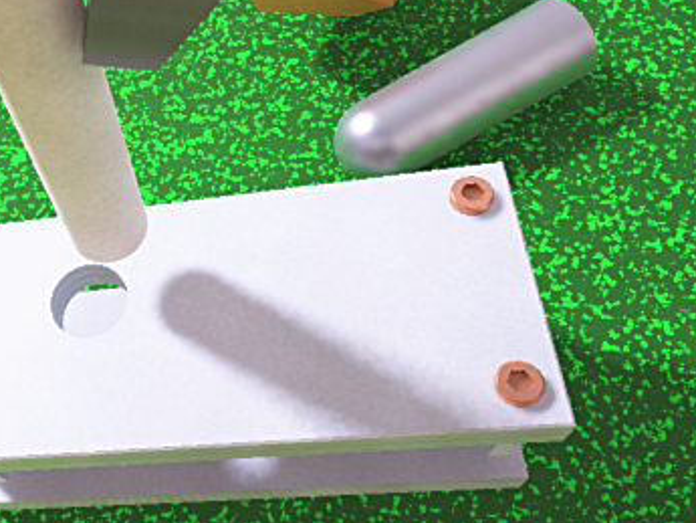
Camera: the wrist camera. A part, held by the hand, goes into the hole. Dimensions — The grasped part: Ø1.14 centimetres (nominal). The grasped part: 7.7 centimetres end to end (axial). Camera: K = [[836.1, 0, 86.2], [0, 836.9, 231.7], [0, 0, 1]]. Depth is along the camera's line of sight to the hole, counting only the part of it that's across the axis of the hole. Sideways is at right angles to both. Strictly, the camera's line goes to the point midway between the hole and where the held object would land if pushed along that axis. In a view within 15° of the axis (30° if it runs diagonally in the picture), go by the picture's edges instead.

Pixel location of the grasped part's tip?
[108, 227]
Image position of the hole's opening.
[88, 300]
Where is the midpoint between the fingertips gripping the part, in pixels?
[2, 38]
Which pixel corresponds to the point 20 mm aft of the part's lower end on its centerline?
[77, 147]
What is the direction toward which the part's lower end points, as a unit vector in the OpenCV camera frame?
[0.21, 0.48, 0.85]
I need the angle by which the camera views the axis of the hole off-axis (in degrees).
27.6
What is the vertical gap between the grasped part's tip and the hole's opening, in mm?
11.7
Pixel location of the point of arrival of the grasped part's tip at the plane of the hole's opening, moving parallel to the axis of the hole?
[125, 262]
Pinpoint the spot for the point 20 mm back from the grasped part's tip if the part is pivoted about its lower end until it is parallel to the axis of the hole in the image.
[70, 149]
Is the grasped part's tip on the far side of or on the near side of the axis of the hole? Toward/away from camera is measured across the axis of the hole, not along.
far side
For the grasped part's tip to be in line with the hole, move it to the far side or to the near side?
near side
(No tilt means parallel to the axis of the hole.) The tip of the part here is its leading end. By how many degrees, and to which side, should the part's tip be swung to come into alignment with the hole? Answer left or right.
2.5 degrees, right
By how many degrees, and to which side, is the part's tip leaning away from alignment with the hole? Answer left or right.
2.5 degrees, left
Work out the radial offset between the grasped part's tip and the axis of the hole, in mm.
8.1
